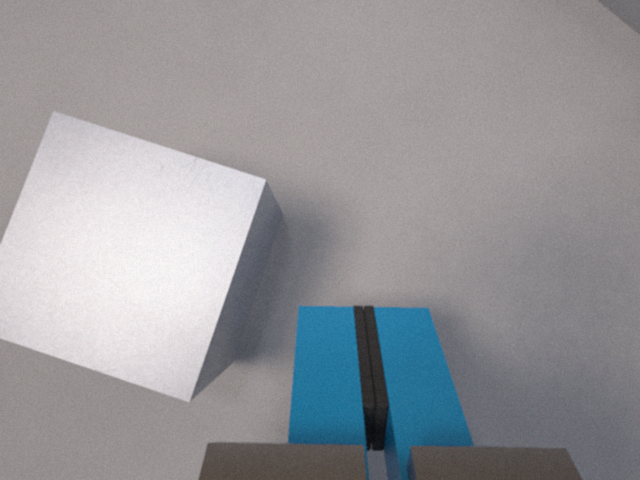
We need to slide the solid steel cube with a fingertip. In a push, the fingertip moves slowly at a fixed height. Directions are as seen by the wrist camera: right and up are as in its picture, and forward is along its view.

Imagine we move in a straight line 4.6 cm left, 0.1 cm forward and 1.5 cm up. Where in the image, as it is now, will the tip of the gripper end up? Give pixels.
(166, 262)

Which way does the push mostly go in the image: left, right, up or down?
left

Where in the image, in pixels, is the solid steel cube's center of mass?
(159, 258)

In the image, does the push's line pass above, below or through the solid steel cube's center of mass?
Through it

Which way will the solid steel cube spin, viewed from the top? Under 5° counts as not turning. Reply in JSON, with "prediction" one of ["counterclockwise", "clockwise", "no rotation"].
{"prediction": "no rotation"}

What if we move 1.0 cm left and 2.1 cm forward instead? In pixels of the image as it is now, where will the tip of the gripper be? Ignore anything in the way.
(320, 311)

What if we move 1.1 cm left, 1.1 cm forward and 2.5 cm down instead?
(316, 416)

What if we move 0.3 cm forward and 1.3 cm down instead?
(360, 376)
